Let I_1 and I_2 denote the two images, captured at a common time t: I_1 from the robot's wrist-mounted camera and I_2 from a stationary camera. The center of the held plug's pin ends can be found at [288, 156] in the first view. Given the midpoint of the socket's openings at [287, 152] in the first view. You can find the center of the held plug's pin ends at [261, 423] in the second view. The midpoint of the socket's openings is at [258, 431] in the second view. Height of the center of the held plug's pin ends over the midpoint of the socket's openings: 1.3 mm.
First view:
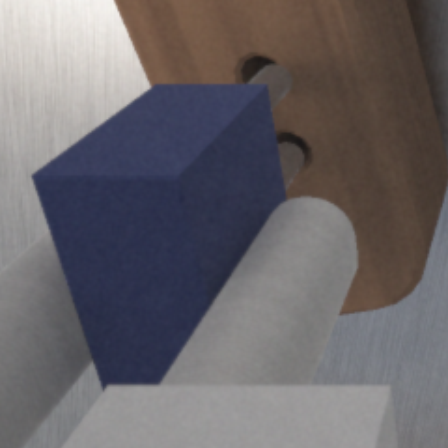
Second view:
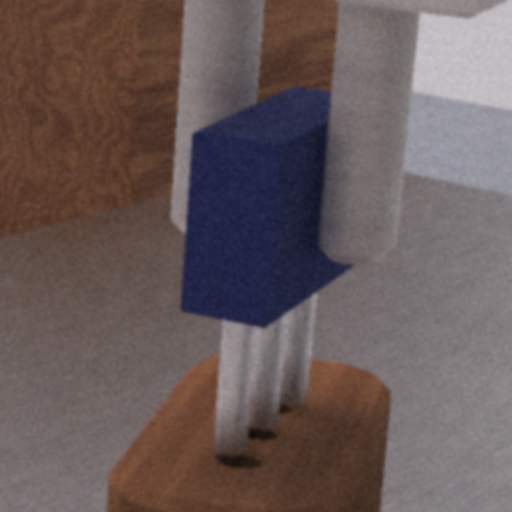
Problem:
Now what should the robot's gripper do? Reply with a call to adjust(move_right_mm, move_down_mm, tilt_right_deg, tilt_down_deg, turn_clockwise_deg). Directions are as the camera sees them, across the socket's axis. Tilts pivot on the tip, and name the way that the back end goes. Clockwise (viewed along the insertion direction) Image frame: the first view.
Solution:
adjust(-0.5, -0.1, -1, 0, -11)

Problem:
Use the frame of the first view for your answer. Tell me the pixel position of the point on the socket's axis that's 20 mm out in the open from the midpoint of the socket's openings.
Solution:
[242, 211]

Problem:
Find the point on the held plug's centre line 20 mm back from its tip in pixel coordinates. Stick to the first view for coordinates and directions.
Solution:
[244, 217]

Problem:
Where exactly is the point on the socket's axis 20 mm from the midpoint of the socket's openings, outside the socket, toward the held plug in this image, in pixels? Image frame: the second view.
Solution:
[267, 304]

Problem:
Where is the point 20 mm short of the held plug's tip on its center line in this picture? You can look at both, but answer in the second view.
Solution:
[272, 297]

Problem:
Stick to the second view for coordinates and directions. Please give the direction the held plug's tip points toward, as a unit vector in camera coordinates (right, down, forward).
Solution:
[-0.04, 0.94, 0.35]

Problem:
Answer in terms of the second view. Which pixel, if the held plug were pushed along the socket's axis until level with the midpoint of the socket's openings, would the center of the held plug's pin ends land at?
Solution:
[261, 431]

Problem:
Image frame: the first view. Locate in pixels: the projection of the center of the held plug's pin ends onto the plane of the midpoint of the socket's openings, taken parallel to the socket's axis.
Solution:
[291, 153]
